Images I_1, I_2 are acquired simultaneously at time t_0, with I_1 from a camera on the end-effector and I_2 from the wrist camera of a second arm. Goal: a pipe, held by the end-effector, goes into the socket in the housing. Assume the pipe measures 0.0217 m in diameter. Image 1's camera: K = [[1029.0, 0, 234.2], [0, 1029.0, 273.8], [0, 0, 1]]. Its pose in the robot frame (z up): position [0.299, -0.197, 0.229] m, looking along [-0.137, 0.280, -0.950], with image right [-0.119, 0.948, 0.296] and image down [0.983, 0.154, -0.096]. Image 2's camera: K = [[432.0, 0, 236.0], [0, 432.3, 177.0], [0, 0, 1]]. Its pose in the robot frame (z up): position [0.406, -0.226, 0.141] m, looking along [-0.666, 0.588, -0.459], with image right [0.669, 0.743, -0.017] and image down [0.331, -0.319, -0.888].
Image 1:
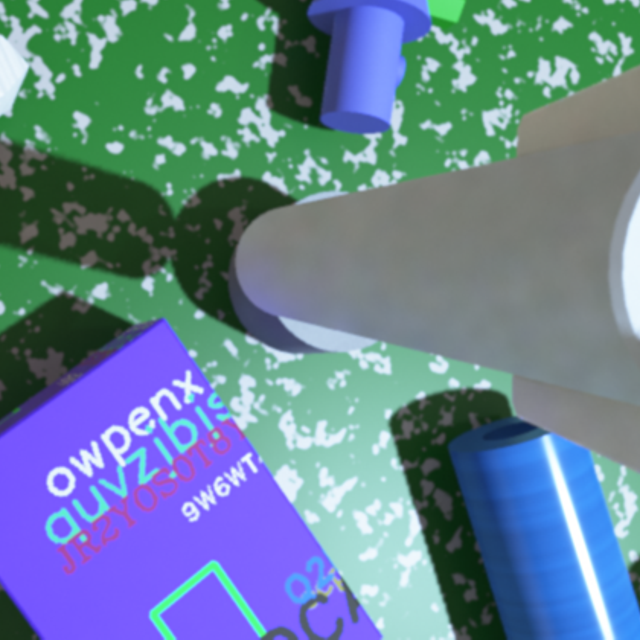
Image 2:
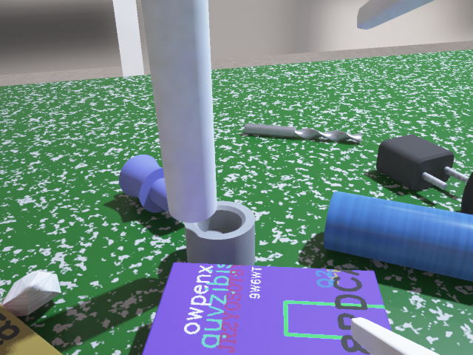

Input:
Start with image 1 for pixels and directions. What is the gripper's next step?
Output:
Tilt the pipe's tail end 4.4° up in the image and 8.2° away from the camera, pivoting on its tip. Shift the pipe 4.5 mm down in the image and 16.6 mm away from the camera. Then slide it straight in.
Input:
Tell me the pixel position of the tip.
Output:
(289, 262)
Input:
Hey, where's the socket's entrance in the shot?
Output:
(339, 271)
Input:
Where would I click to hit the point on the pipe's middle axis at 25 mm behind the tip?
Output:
(323, 262)
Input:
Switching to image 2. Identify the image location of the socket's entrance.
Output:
(219, 218)
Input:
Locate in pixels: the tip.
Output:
(192, 206)
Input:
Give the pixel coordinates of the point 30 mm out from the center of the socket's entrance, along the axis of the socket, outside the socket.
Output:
(217, 163)
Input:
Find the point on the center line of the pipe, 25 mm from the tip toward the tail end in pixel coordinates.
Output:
(188, 160)
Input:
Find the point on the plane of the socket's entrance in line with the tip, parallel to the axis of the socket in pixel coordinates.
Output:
(194, 234)
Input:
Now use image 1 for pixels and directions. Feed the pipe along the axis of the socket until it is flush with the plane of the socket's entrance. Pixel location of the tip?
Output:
(264, 270)
